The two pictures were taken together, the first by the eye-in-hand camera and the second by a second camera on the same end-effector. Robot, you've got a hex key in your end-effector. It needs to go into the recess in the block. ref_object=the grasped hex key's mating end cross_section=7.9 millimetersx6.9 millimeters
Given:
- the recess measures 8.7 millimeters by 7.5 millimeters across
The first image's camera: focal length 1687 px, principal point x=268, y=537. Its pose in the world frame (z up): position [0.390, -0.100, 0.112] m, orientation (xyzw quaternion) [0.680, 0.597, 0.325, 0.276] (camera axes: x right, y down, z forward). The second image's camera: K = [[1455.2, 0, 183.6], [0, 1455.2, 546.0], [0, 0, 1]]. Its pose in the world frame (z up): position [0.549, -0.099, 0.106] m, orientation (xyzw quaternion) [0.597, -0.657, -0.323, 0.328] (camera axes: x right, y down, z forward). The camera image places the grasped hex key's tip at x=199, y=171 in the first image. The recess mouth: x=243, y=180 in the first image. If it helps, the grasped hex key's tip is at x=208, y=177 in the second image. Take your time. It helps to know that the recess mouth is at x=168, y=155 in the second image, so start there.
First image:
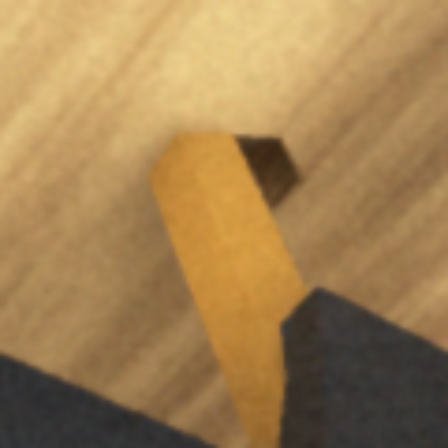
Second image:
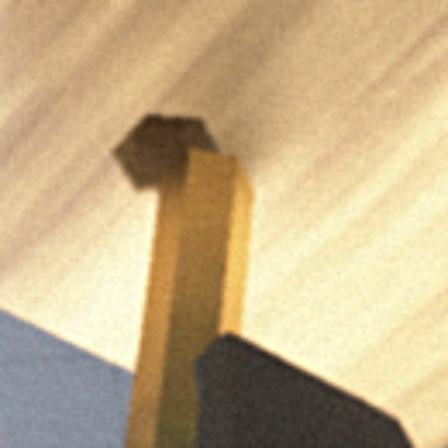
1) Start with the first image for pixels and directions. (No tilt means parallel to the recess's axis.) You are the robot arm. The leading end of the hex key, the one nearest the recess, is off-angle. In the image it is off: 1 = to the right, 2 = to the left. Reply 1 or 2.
2

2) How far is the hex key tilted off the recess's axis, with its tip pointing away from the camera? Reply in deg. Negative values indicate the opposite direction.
+6

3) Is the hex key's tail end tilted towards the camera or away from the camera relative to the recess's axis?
towards

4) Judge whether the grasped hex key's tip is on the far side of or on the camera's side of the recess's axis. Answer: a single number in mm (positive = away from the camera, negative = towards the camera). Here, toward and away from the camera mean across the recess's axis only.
-2.1

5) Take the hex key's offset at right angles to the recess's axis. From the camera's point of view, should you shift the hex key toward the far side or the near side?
The far side
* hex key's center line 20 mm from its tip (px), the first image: x=266, y=327
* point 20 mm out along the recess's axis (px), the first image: x=274, y=368
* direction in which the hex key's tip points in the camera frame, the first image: [-0.25, -0.66, 0.71]
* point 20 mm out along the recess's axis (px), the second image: x=178, y=334
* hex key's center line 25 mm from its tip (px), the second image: x=179, y=431
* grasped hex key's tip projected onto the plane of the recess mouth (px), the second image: x=208, y=171
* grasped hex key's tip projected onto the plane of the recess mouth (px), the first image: x=198, y=164
